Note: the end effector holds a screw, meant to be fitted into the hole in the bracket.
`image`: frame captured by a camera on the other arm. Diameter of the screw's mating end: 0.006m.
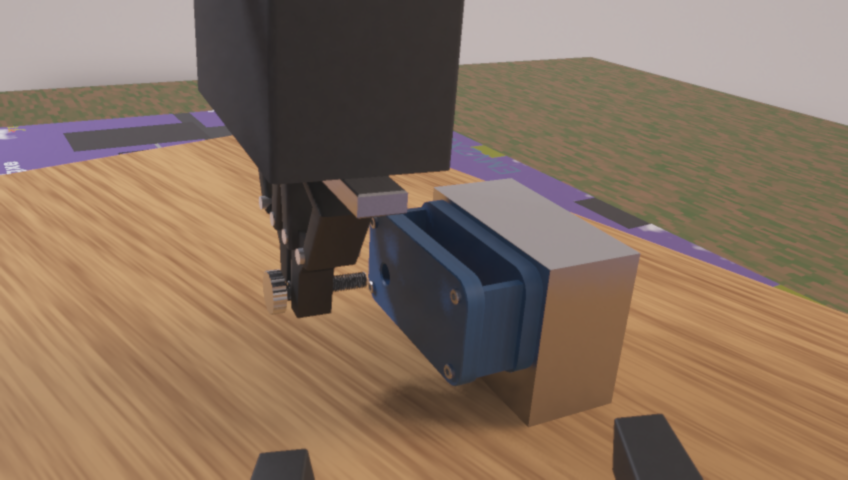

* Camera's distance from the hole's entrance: 26.5 cm
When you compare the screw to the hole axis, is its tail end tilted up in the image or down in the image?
Up
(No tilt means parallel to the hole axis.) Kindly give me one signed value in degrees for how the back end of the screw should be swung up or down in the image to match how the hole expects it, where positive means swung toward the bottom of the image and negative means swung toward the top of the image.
+2°
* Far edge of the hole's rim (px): (380, 274)
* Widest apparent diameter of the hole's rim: 21 px
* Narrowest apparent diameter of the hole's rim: 8 px
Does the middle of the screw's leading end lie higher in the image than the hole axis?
No
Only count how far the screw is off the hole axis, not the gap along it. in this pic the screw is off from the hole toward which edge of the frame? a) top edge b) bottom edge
b
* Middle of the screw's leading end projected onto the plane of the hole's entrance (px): (388, 275)
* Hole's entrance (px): (384, 274)
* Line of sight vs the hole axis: 68°
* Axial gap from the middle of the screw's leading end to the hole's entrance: 8.9 mm
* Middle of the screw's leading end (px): (364, 279)
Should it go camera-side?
No.
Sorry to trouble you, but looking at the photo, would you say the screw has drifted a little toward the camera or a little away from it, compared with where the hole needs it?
toward
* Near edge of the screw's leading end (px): (367, 279)
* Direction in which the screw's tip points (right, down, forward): [0.91, -0.11, 0.41]
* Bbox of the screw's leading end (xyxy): [361, 271, 367, 288]
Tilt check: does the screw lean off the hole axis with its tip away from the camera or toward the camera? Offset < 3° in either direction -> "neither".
neither
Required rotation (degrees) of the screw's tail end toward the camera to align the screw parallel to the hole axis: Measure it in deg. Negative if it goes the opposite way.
+2
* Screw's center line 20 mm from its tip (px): (307, 287)
